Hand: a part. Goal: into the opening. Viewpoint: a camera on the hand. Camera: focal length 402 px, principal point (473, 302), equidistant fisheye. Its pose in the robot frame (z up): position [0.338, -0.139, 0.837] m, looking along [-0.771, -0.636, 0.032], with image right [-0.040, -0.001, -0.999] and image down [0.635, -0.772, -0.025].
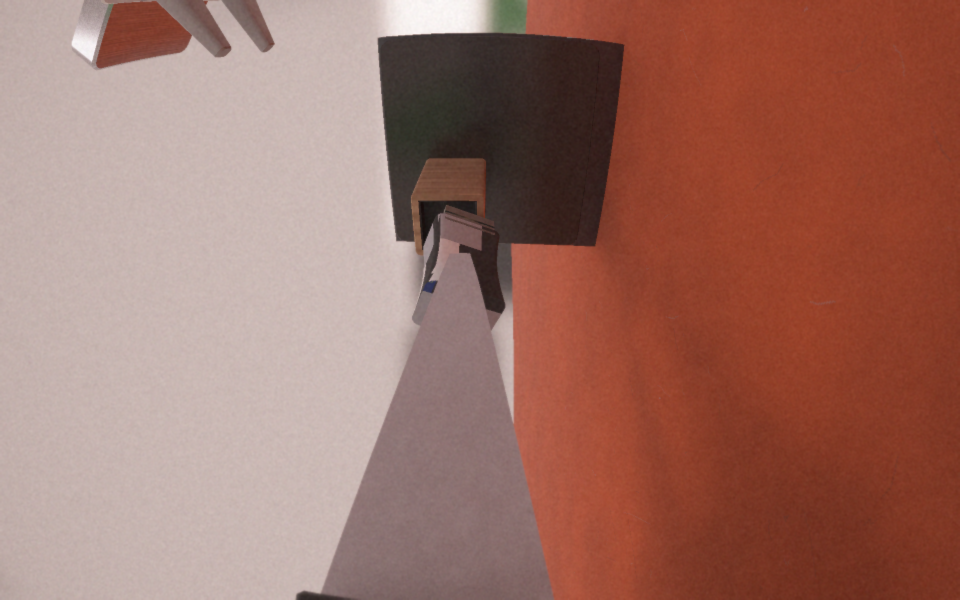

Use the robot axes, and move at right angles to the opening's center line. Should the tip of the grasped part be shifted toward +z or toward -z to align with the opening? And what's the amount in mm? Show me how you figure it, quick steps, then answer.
Move to the right ≈ -5.5 mm, along [0.00, -0.17, -0.99]
Move further from the camera ≈ 0.5 mm, along [0.00, -0.99, 0.17]
z: -5.5 × -0.99 + 0.5 × 0.17 = 5.5 mm
Final answer: +z, 5.5 mm
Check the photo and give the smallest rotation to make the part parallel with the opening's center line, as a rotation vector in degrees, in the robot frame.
[0, -2, 3]
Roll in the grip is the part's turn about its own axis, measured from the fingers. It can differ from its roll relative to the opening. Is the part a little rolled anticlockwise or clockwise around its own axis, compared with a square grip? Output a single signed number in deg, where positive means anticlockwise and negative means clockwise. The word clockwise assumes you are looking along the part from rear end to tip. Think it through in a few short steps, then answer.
Across its tip, its midline runs from (439, 224) to (482, 238)
Square in the fingers, that would run from (438, 231) to (484, 231)
So it's rolled about 22° clockwise
Final answer: -22
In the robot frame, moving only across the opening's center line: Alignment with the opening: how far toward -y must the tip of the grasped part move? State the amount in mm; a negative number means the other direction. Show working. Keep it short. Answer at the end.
Move to the right ≈ -5.5 mm, along [0.00, -0.17, -0.99]
Move further from the camera ≈ 0.5 mm, along [0.00, -0.99, 0.17]
y: -5.5 × -0.17 + 0.5 × -0.99 = 0.4 mm
Final answer: -0.4
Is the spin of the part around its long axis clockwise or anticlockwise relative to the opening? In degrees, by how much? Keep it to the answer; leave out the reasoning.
clockwise, 22°
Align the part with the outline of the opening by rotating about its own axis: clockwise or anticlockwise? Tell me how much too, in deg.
anticlockwise, 22°
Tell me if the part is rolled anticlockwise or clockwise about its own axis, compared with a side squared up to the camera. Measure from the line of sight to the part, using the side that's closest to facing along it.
clockwise
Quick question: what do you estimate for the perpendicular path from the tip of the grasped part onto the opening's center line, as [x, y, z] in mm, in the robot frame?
[0.0, 0.4, 5.5]
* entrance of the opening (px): (448, 226)
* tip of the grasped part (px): (461, 231)
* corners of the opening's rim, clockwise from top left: (420, 202), (475, 202), (475, 249), (423, 248)
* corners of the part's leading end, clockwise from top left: (447, 205), (492, 220), (474, 256), (431, 242)
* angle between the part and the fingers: 0°
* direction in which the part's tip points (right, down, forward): [0.00, -0.68, 0.74]
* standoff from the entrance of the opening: 3.6 mm
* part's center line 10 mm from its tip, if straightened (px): (459, 244)
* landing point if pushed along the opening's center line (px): (461, 227)
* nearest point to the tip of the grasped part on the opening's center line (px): (447, 230)
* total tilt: 4°
